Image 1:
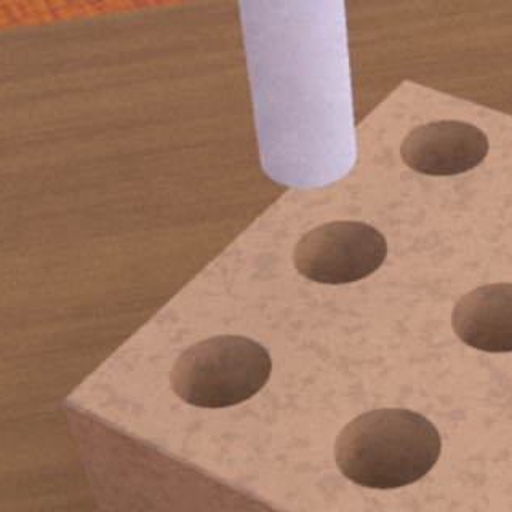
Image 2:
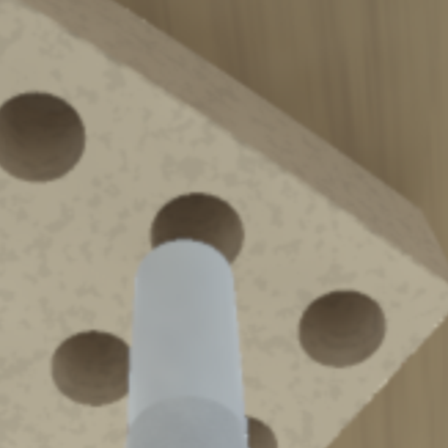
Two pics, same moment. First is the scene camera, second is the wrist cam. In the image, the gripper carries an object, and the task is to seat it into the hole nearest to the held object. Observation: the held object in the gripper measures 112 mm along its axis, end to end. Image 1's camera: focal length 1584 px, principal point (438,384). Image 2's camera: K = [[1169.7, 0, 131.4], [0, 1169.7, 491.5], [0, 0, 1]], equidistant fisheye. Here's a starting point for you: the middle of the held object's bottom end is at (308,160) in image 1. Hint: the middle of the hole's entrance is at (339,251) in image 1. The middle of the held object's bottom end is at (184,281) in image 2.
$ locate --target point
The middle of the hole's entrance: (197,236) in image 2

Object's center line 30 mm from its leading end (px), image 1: (295,41)
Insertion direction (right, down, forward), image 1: [0.07, 0.69, 0.72]
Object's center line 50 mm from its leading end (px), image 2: (186,426)
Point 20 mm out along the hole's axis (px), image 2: (200,274)
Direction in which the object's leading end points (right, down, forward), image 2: [0.03, -0.64, 0.77]
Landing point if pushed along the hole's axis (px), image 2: (180,223)
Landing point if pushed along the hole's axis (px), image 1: (325,264)

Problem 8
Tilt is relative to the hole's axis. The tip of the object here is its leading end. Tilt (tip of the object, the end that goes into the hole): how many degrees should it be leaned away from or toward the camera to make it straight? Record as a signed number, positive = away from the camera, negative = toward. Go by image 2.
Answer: 2°

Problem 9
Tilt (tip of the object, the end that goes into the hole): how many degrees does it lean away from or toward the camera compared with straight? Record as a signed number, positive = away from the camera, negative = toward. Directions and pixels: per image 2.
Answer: -2°

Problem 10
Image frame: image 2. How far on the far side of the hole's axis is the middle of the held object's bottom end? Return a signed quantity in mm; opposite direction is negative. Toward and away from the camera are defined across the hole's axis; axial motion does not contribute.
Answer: -3

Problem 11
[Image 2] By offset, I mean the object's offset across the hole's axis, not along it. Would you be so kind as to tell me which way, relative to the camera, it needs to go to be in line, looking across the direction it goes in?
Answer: Away from the camera

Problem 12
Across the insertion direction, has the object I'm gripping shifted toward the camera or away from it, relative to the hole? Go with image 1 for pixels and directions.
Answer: It has shifted toward the camera.

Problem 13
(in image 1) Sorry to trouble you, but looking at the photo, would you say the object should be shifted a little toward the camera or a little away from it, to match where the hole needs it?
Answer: away
